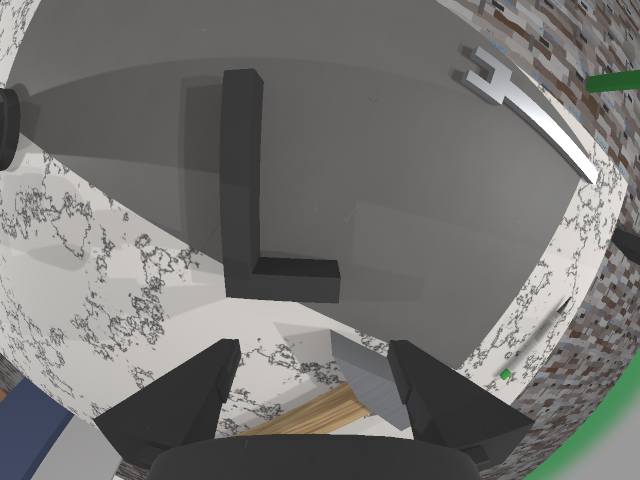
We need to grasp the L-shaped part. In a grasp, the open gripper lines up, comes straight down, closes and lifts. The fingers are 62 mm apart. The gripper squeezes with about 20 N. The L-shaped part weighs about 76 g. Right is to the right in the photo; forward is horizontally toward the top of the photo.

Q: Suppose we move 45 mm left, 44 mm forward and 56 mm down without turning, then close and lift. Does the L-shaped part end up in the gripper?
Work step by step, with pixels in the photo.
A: Open fingertips: [182, 217] and [287, 216]
Their height above the table: 25 mm
Way in: clear.
The fingers overlap it by 3 mm from their tips.
Width at the pads: 16 mm
Once gripped, the pads press on it head-on.
Weight: about 76 g
Center of mass: [257, 213], 9 mm horizontally from the middle of where it's gripped
The pads can hold that.
Answer: Yes.

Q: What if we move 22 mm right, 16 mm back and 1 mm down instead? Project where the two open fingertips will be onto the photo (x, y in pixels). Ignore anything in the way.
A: [294, 374] and [428, 368]

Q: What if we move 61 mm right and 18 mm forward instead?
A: [391, 310] and [515, 300]

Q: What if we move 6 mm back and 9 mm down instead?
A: [246, 345] and [382, 346]

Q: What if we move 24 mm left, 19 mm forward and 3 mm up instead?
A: [175, 309] and [332, 316]

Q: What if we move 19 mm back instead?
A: [247, 378] and [382, 379]

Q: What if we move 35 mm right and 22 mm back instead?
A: [323, 385] and [449, 375]
